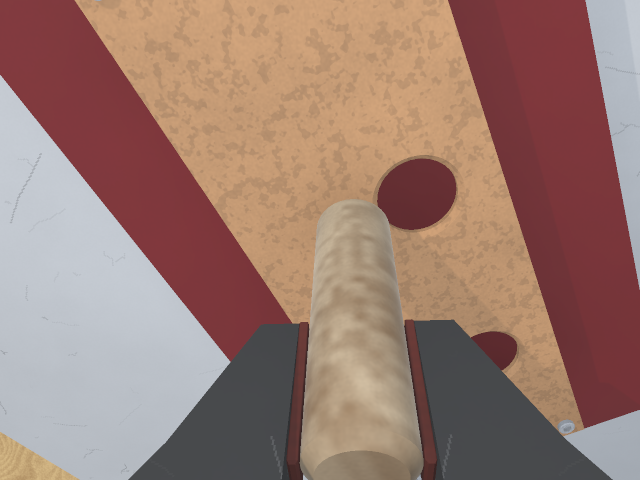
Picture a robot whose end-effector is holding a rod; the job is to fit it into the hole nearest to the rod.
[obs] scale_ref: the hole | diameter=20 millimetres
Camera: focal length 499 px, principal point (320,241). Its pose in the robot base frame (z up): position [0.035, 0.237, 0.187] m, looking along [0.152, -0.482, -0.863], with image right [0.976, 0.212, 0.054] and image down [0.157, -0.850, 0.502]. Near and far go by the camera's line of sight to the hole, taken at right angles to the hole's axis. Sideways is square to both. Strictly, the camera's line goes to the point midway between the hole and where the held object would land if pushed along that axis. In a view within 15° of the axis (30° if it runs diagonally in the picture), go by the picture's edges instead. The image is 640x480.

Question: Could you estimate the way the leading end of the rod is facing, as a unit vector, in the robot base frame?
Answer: [0.07, 0.10, -0.99]

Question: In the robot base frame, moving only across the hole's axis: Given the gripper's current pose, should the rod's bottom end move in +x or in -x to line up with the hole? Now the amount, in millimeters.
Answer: +x, 15.3 mm

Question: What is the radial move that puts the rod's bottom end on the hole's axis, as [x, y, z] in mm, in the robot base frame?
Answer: [15.3, 7.7, 0.0]

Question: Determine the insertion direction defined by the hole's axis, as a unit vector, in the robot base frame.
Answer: [0.00, 0.00, -1.00]

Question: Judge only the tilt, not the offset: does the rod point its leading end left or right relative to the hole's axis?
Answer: right

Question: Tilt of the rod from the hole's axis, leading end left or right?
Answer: right

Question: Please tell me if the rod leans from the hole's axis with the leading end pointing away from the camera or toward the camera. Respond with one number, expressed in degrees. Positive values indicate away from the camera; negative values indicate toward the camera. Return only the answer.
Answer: -2

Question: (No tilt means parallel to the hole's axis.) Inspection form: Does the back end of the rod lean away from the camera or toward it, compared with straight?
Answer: The back end leans 2° away from the camera.

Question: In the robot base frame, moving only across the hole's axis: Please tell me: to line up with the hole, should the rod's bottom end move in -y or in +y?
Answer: +y

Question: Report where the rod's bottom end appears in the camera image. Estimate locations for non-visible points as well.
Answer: (352,226)

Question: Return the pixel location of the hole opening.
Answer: (418,199)

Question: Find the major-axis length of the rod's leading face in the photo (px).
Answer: 55 px

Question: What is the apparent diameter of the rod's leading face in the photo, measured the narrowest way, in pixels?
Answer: 46 px

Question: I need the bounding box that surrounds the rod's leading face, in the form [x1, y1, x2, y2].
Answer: [325, 202, 380, 248]

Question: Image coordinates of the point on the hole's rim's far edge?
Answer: (429,232)

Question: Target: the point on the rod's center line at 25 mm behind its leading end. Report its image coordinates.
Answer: (355,294)

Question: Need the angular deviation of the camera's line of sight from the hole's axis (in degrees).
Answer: 29°

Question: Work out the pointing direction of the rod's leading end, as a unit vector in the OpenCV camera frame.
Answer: [0.03, -0.57, 0.82]

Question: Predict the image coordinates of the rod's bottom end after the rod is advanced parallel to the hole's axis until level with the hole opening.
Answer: (350,216)

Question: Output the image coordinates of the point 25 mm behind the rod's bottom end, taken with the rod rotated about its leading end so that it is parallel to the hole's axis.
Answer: (367,286)
